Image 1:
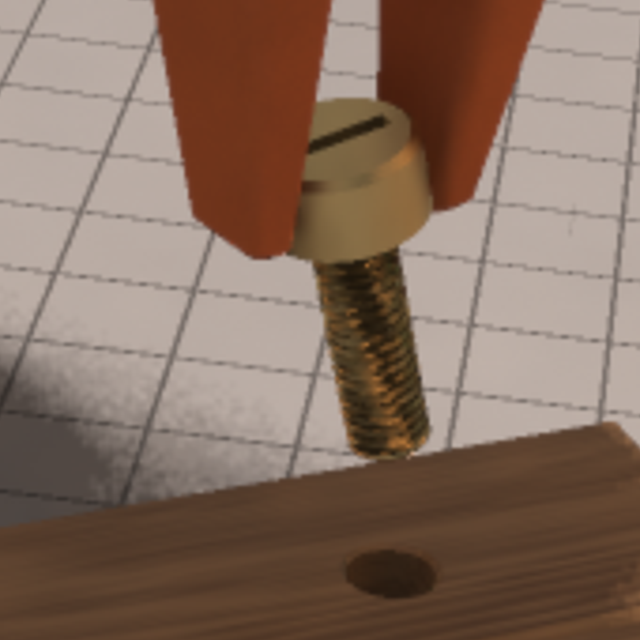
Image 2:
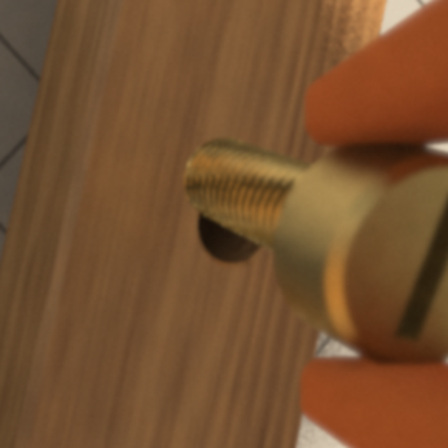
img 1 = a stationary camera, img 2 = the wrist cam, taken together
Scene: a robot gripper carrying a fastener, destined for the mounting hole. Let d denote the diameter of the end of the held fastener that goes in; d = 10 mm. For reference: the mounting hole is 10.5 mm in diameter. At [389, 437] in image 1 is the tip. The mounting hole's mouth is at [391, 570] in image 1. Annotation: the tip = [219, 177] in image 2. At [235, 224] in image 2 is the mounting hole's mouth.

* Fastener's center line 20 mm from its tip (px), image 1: [363, 296]
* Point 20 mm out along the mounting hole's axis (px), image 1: [407, 419]
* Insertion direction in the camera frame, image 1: [-0.12, 0.88, 0.46]
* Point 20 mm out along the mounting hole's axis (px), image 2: [325, 221]
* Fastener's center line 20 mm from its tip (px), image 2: [304, 213]
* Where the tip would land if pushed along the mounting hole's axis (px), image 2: [174, 182]
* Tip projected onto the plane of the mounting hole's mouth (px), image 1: [381, 521]
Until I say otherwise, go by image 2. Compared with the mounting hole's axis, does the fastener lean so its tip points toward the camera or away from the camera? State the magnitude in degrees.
5° away
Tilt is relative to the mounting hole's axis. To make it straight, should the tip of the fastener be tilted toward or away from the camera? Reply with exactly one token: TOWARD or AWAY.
TOWARD
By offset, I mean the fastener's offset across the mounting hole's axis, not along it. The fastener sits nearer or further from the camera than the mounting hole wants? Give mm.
Nearer, 9 mm.
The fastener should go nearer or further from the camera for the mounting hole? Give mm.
Further, 9 mm.
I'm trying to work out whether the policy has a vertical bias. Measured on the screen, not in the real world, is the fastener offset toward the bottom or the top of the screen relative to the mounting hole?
Top
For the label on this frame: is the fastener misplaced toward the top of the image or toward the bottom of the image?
Top
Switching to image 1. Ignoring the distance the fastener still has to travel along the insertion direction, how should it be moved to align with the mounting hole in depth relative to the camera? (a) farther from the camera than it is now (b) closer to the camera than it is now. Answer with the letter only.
b
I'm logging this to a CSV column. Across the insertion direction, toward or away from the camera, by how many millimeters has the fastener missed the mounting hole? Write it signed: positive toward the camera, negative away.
-10
